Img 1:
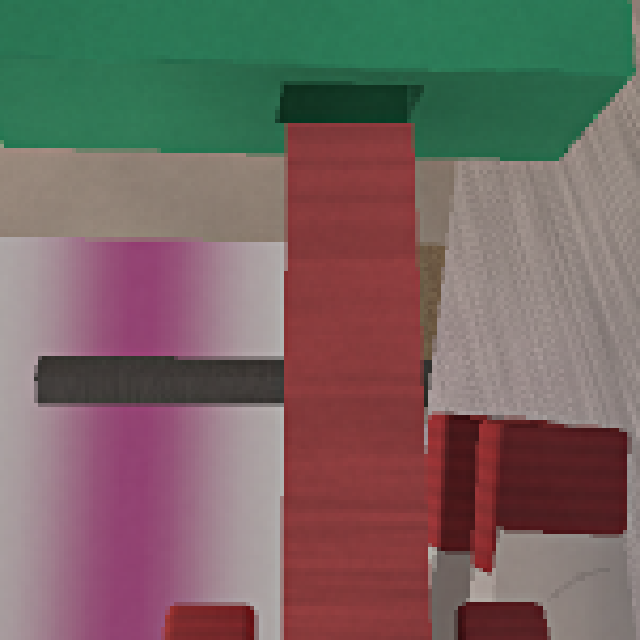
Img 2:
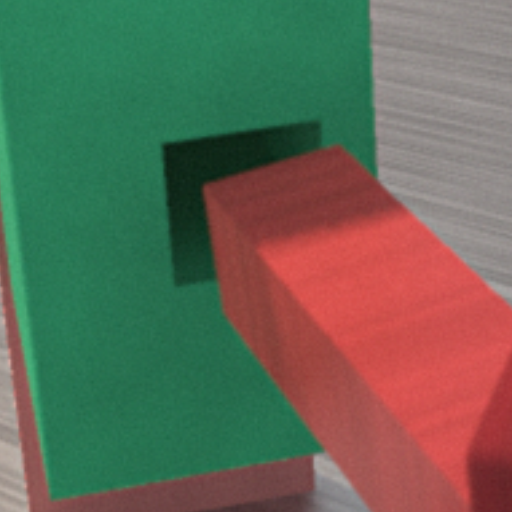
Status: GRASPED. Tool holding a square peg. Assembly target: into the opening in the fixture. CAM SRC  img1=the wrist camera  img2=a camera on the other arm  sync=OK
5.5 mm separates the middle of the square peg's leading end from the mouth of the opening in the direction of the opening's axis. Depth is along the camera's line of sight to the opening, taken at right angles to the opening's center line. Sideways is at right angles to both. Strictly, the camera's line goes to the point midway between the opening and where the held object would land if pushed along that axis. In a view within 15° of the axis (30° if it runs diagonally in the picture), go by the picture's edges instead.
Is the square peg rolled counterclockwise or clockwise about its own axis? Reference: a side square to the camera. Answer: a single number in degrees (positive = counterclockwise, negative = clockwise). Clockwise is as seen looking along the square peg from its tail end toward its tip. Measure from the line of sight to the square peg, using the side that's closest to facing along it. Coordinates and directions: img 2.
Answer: -29
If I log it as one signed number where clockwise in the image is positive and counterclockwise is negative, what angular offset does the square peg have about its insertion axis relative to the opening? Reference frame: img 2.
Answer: -4°
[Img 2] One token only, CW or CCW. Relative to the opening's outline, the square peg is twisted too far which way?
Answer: CCW
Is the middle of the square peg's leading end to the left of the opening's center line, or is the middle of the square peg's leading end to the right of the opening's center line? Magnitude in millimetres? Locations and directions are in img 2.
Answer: 1.8 mm right
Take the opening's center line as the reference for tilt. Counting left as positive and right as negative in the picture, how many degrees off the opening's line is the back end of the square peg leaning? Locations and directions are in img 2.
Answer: -9°
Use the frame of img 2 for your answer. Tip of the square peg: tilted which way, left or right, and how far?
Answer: 9° to the left
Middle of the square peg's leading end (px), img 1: (348, 147)
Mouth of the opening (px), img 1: (347, 104)
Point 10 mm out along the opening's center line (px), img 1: (347, 189)
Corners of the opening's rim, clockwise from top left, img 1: (283, 81), (424, 85), (406, 126), (276, 122)
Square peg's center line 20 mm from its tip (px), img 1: (350, 319)
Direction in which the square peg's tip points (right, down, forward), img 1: [-0.03, -0.88, 0.47]
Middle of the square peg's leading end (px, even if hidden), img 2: (279, 227)
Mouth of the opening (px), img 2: (246, 204)
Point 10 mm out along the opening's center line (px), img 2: (270, 253)
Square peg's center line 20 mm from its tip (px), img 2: (371, 331)
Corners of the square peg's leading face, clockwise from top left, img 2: (206, 186), (334, 147), (349, 265), (225, 305)
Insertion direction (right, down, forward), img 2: [-0.17, -0.32, 0.93]
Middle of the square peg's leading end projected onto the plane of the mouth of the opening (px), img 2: (266, 200)
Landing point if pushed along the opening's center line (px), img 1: (348, 99)
